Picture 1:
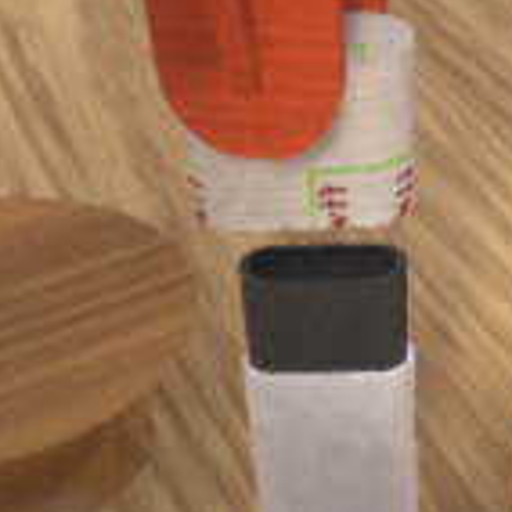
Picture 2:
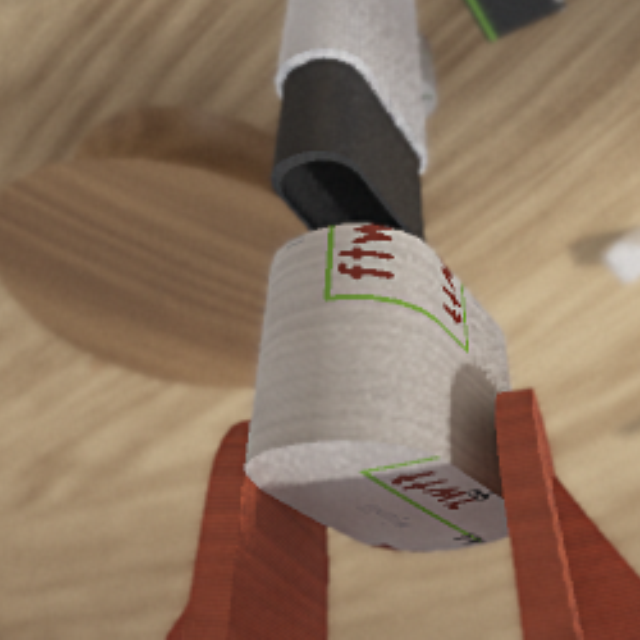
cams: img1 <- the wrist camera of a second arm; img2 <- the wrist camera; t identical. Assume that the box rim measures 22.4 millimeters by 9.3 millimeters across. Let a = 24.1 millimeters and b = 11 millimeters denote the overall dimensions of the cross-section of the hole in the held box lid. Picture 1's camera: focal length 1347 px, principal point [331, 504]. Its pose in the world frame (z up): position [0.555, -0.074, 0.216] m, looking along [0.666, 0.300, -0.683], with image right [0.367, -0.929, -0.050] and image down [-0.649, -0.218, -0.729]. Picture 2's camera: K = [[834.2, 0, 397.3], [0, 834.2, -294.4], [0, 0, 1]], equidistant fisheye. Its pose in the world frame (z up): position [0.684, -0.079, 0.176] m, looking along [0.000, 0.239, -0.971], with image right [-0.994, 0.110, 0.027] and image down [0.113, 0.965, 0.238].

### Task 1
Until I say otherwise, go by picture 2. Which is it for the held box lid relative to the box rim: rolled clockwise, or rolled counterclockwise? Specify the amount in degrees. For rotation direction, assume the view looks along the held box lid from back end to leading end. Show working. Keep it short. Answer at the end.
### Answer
Across its leading end, its midline runs from [323, 327] to [468, 287]
Matched to the box rim, that would run from [322, 326] to [468, 288]
So it's rolled about 1° counterclockwise
Final answer: Counterclockwise, 1°
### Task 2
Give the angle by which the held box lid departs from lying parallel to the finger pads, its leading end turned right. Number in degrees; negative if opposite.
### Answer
1
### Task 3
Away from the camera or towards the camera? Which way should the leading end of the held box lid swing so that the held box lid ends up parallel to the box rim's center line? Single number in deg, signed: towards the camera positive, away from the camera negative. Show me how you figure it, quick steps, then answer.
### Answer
Leading end at [393, 309]
20 mm back along its center line: [396, 500]
If it were straight, that would be at [400, 500]
The difference has a component of 0.7 px away from the camera
At about 4.26 px/mm, that's 0.7 / 4.26 = 0.2 mm
Its back end leans asin(0.2 / 20) = 1° that way, so its leading end points towards the camera
Final answer: -1
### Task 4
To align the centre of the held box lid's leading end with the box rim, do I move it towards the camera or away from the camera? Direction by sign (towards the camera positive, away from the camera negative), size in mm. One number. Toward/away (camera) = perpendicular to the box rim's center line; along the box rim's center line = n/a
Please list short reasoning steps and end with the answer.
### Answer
Picture 2: leading end at [393, 309], box rim at [351, 222]
Picture 1: leading end at [304, 200], box rim at [322, 262]
Let g be the gap along the axis, d the offset away from picture 2's camera, and s the offset to the right in picture 2
s ≈ 3.9 mm
In picture 2 it looks 8.5 mm out along the axis: 0.76 g + 0.65 d - 0.02 s = 8.5
In picture 1 it looks -1.8 mm across the axis (right is positive): -0.86 d - 0.52 s = -1.8
Solving: g = 11.5 mm, d = -0.3 mm
Final answer: -0.3
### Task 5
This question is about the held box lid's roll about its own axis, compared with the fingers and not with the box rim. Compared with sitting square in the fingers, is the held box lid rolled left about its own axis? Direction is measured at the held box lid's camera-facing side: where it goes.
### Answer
Yes
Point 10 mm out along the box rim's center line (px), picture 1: [318, 196]
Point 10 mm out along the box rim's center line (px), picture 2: [350, 298]
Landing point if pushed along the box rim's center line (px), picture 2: [391, 220]
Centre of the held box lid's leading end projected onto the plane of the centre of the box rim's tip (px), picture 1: [309, 278]
